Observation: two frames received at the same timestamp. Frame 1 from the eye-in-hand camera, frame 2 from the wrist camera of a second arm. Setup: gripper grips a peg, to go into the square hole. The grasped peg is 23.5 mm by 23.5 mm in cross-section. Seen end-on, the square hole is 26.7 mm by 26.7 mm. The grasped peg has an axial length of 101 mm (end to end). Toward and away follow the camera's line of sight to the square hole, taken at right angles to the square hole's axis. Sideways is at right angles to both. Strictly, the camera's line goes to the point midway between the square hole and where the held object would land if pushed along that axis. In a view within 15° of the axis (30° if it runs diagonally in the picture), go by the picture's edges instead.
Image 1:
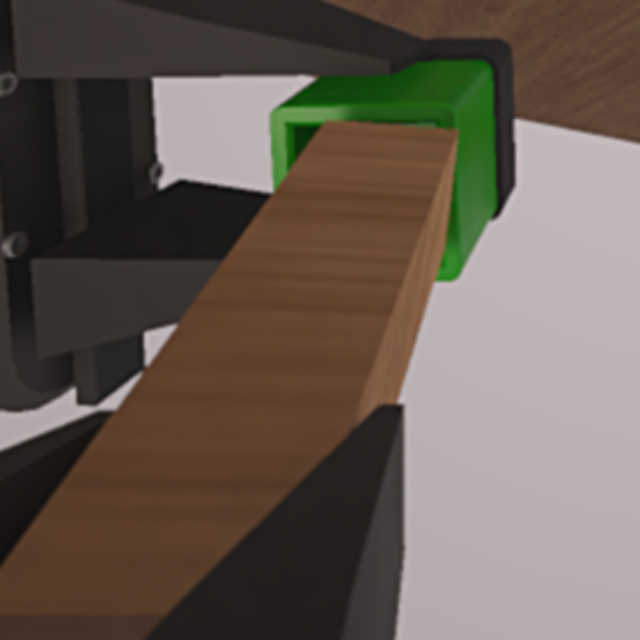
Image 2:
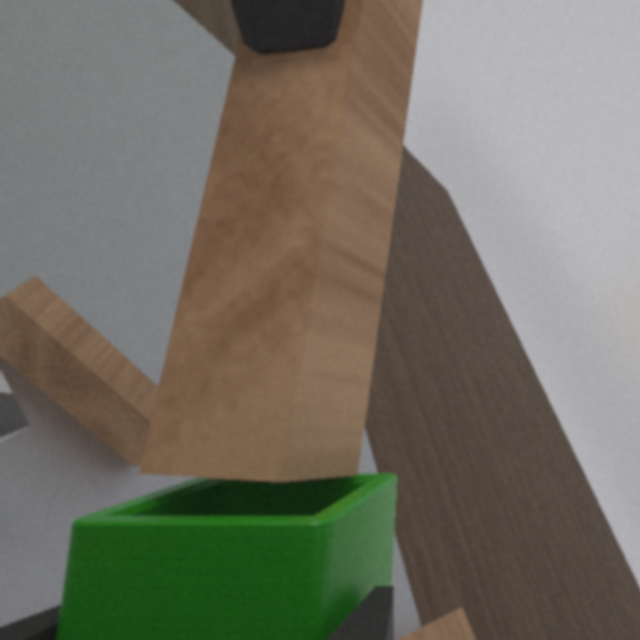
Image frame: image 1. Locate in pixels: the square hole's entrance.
[365, 195]

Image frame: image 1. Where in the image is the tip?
[386, 185]

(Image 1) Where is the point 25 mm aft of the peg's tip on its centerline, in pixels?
[352, 256]

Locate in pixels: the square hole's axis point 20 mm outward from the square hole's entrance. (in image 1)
[320, 246]

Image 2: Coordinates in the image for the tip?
[257, 474]

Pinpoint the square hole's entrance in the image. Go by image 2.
[258, 493]

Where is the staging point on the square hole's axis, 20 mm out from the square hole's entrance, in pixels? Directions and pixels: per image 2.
[269, 362]

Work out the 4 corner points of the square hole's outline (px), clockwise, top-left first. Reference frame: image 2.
[114, 514], [218, 477], [371, 477], [309, 514]

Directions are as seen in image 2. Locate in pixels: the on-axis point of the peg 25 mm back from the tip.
[284, 321]

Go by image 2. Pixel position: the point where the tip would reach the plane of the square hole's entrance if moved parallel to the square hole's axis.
[255, 487]

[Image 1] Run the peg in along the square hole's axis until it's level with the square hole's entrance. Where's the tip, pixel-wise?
[390, 181]

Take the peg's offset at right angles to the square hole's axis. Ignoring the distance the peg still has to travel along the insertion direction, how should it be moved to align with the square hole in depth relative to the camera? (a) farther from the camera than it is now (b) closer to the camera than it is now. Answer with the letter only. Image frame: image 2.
b

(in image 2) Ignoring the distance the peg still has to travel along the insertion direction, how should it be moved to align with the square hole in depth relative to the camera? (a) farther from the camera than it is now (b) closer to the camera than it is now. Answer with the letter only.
b

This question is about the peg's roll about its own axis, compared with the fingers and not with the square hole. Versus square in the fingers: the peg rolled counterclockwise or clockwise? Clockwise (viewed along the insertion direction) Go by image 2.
Clockwise

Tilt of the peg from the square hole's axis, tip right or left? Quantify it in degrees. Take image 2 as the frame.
5° left

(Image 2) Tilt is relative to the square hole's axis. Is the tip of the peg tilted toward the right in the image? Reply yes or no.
no

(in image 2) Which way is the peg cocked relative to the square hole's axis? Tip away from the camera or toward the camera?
Toward

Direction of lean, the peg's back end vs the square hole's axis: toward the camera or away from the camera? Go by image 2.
Away

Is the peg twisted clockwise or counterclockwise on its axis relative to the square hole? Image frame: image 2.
Clockwise

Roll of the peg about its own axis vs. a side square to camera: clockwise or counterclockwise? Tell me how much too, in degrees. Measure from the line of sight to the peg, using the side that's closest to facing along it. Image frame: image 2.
33° clockwise

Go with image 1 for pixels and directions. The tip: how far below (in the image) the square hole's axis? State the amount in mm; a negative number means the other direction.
-2.7

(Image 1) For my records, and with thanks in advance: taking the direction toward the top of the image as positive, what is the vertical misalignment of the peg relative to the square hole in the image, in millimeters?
+2.7 mm
